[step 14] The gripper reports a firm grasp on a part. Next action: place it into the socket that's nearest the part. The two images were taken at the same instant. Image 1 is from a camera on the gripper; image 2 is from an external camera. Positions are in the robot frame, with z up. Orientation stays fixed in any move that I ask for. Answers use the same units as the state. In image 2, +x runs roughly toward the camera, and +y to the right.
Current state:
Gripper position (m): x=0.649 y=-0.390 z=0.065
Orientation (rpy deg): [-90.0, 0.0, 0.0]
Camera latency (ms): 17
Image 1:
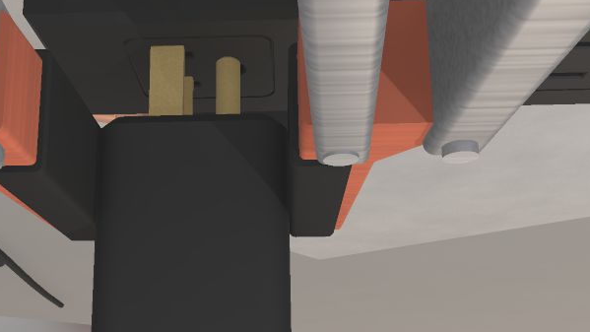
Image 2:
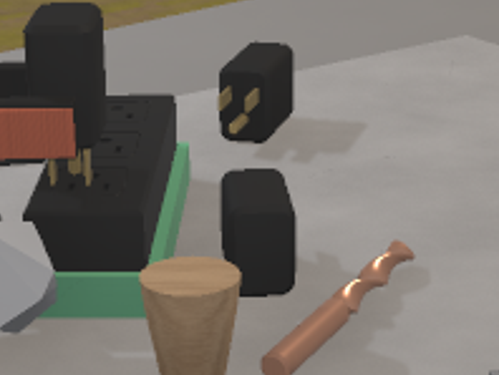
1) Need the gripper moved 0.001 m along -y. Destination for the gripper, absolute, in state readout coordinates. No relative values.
x=0.649 y=-0.391 z=0.065
